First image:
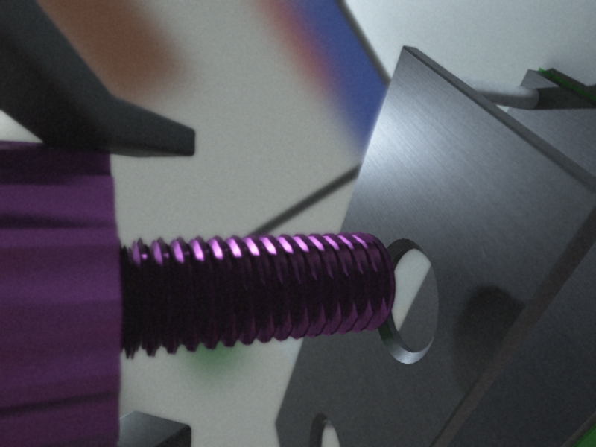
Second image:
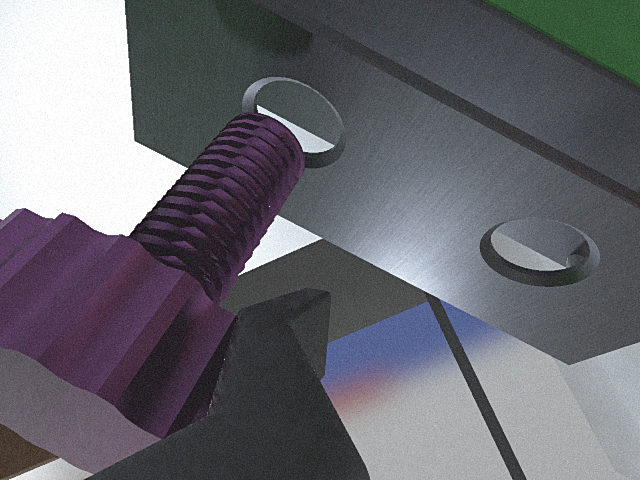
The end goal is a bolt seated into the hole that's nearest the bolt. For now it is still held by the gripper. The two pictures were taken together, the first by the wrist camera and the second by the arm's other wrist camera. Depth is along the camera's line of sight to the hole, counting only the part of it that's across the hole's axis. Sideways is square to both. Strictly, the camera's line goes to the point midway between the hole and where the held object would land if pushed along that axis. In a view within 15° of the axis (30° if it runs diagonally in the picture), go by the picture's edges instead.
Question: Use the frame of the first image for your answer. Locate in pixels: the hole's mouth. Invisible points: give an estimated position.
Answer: x=401, y=299
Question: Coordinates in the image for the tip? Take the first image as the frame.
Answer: x=368, y=280
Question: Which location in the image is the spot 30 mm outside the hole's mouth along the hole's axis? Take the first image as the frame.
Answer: x=260, y=299
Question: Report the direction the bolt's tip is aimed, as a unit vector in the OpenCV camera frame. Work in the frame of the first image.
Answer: [0.90, -0.01, 0.43]
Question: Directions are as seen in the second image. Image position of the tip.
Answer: x=265, y=150
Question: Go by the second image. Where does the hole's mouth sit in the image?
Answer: x=292, y=126
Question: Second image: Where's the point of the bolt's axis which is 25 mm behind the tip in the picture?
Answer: x=209, y=225
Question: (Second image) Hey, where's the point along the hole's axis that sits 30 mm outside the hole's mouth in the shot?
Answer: x=231, y=226
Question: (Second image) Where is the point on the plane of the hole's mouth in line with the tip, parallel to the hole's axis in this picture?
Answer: x=279, y=128
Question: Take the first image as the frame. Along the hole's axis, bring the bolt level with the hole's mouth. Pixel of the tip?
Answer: x=401, y=280
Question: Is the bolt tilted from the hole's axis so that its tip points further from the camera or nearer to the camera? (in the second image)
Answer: Further
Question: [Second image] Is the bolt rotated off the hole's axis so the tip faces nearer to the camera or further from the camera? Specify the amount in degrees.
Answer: 8 deg further
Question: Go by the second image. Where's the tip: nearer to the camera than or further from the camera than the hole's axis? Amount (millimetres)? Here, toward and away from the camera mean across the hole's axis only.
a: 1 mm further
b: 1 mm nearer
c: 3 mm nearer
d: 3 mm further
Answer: d
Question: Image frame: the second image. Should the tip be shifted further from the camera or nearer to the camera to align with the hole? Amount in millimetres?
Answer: 3 mm nearer
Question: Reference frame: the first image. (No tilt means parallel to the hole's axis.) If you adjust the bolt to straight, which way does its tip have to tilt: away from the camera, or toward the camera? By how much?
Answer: Toward the camera, 7 degrees
